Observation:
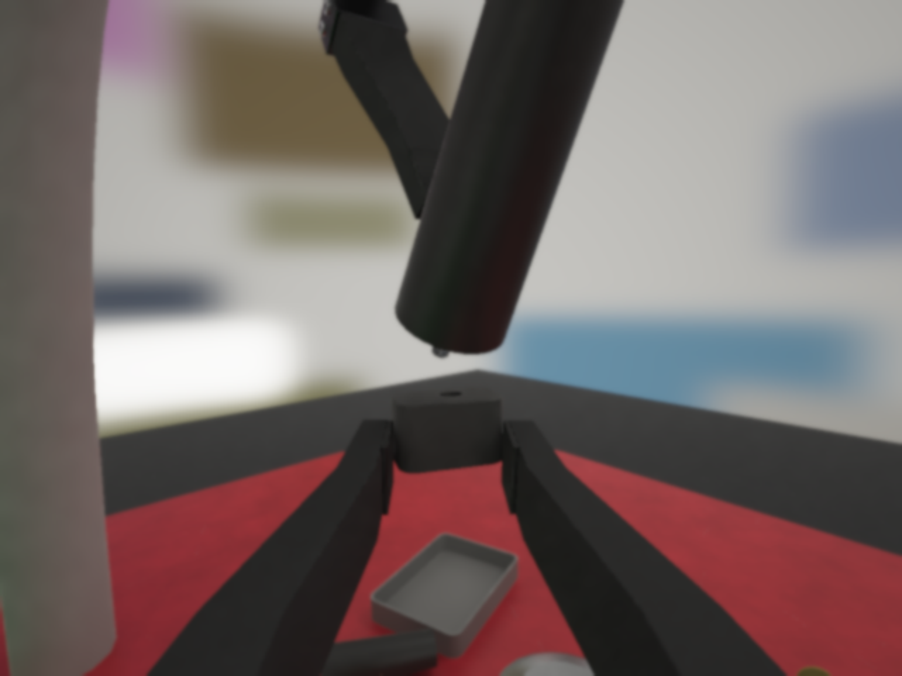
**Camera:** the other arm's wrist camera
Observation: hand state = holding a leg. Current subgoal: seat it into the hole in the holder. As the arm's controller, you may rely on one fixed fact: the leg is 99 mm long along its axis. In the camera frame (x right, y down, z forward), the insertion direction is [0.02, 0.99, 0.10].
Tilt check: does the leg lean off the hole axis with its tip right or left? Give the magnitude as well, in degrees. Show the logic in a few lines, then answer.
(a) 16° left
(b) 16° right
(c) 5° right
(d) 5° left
Tip at (439, 352)
50 mm back along its center line: (490, 196)
If it were straight, that would be at (436, 187)
The difference has a component of 50.3 px right
At about 3.63 px/mm, that's 50.3 / 3.63 = 13.9 mm
Its back end leans asin(13.9 / 50) = 16° that way, so its tip points left
So: a
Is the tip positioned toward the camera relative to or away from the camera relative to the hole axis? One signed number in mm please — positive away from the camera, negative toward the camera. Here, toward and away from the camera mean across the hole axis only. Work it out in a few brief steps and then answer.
Tip at (439, 352), hole at (450, 393)
Gap along the axis ≈ 13.4 mm
Pushed straight in, it lands at (440, 395)
Its miss has a component of 1.3 px toward the camera
Scale that way ≈ 0.69 px/mm
Offset = 1.3 / 0.69 = 1.9 mm
So: -1.9
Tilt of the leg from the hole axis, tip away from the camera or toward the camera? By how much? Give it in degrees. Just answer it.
28° away
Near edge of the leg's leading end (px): (438, 358)
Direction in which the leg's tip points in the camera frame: [-0.26, 0.80, 0.54]
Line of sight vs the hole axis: 78°
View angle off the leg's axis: 56°
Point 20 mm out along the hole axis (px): (449, 330)
